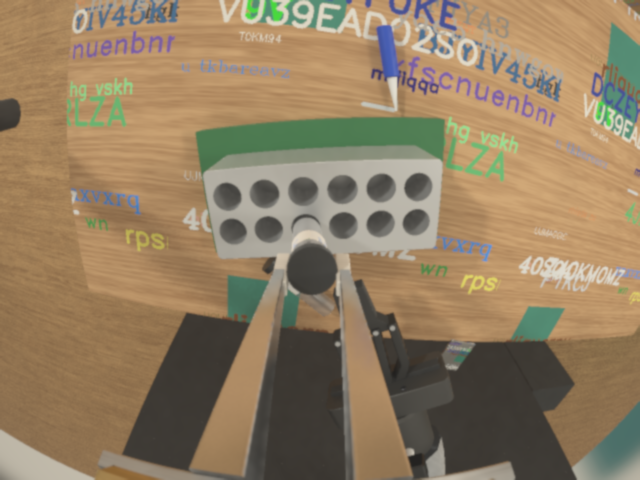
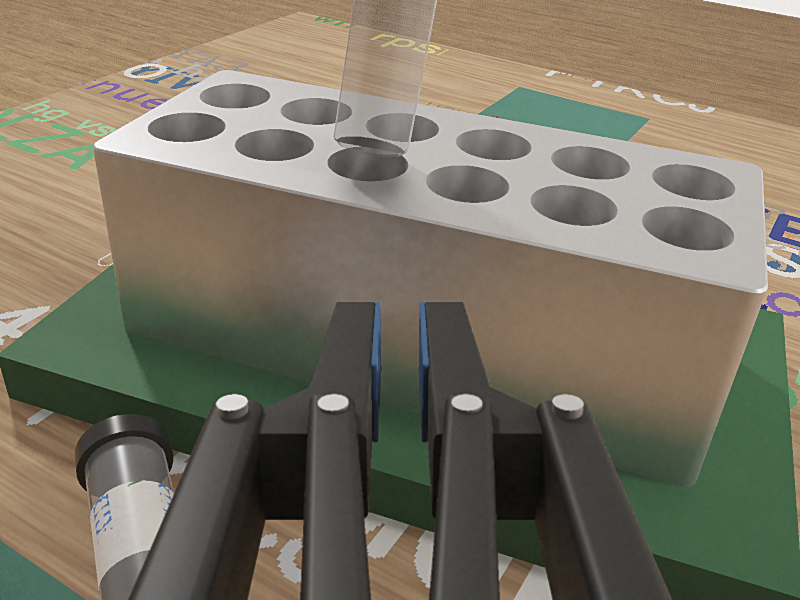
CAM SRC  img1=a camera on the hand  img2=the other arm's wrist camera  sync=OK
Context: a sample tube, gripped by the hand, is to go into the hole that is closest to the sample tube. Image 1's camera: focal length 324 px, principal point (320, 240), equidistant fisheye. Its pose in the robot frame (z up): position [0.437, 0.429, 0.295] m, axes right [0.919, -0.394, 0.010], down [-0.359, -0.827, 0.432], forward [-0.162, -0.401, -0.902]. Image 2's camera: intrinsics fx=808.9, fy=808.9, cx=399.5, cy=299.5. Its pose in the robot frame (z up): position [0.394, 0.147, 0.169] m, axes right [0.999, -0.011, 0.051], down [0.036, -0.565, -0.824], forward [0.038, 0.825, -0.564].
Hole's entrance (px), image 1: (305, 227)
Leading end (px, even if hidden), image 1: (306, 231)
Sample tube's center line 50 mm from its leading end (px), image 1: (309, 250)
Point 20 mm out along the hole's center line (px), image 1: (305, 239)
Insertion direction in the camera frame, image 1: [-0.01, -0.43, 0.90]
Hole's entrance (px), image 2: (367, 163)
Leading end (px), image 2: (370, 146)
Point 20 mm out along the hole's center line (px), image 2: (370, 90)
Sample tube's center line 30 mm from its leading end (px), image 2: (390, 28)
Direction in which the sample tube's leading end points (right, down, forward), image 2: [-0.18, 0.89, 0.42]
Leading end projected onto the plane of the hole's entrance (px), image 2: (370, 164)
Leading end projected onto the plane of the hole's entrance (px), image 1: (307, 228)
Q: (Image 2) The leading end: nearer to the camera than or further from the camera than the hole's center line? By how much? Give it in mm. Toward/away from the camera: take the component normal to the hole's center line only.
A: Nearer, 0.7 mm
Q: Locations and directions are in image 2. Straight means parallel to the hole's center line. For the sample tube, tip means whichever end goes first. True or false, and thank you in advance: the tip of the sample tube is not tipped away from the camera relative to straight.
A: True
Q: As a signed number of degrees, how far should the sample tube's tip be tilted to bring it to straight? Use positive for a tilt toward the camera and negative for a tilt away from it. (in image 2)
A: -9°
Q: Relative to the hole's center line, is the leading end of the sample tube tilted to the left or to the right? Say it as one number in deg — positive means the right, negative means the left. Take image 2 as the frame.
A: -8
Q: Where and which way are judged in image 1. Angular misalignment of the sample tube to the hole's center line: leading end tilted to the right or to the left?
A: Left
